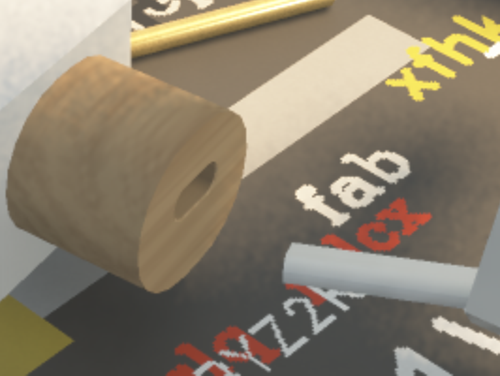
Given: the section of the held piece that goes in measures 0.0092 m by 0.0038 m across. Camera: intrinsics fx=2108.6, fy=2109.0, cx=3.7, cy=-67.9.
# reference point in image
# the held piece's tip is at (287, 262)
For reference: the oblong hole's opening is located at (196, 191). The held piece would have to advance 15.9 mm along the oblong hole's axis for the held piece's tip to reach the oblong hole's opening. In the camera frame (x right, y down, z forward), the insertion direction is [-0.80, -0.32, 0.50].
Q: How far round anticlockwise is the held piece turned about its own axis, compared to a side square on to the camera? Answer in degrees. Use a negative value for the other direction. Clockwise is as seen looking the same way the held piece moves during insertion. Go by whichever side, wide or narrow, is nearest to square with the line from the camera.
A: 16
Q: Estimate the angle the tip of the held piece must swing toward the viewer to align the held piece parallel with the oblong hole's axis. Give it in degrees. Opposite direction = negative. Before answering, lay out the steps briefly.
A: If it were straight, the held piece would be seen about 70° from end-on
It's seen about 84° from end-on
Its rear end leans 84 - 70 = 14° away from the viewer, so its tip points toward the viewer
Answer: -14
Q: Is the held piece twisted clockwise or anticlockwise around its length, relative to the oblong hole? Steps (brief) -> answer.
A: Across its tip, its midline runs from (286, 276) to (289, 248)
Matched to the oblong hole, that would run from (287, 273) to (288, 251)
So it's rolled about 26° clockwise
Answer: clockwise
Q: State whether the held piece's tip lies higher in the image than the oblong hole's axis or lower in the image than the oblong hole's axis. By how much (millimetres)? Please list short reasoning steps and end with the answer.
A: Tip at (287, 262), oblong hole at (196, 191)
Gap along the axis ≈ 15.9 mm
Pushed straight in, it lands at (184, 215)
Its miss has a component of 26.0 px toward the bottom of the picture
Scale that way ≈ 7.48 px/mm
Offset = 26.0 / 7.48 = 3.5 mm
Answer: 3.5 mm lower
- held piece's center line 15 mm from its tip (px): (404, 278)
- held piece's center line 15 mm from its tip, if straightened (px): (391, 309)
